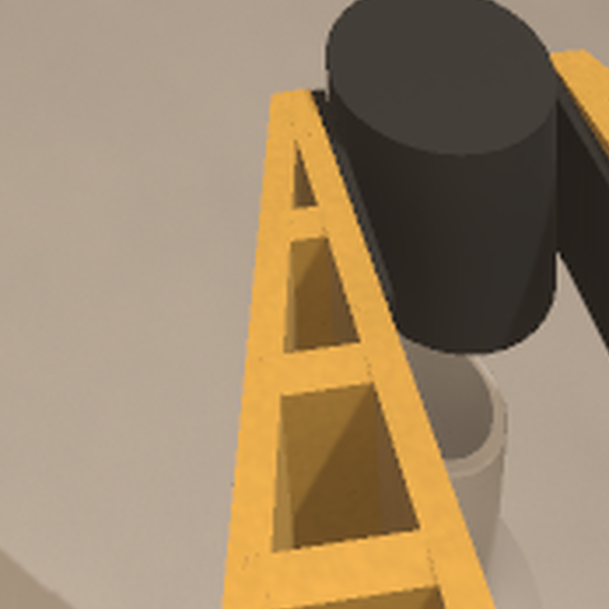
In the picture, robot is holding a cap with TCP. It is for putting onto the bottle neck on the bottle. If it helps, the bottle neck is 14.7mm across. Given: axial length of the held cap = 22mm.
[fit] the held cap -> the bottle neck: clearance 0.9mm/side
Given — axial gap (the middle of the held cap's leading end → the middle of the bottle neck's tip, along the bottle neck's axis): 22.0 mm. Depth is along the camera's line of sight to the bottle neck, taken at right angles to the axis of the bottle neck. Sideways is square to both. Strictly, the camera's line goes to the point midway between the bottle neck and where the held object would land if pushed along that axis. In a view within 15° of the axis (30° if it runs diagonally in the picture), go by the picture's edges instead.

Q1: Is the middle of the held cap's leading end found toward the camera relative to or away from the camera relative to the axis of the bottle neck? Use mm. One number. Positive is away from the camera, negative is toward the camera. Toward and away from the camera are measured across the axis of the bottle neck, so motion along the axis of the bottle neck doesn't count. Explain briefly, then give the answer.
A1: Leading end at (444, 250), bottle neck at (431, 394)
Gap along the axis ≈ 22.0 mm
Pushed straight on, it lands at (433, 424)
Its miss has a component of 29.0 px toward the camera
Scale that way ≈ 10.03 px/mm
Offset = 29.0 / 10.03 = 2.9 mm
Final answer: -2.9
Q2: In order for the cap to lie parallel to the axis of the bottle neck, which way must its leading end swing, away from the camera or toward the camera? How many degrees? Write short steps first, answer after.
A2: Leading end at (444, 250)
20 mm back along its center line: (438, 77)
If it were straight, that would be at (455, 75)
The difference has a component of 5.3 px toward the camera
At about 8.17 px/mm, that's 5.3 / 8.17 = 0.6 mm
Its back end leans asin(0.6 / 20) = 2° that way, so its leading end points away from the camera
Final answer: 2 degrees toward
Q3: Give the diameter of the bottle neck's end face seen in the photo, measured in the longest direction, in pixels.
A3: 169
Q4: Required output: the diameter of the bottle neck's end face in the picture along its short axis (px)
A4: 128
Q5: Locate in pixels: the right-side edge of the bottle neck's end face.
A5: (507, 419)
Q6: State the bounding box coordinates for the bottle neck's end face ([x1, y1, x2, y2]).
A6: [358, 323, 507, 475]
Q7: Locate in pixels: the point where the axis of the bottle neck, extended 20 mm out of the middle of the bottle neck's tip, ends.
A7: (441, 239)
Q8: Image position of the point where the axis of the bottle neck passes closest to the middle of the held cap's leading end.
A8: (442, 223)
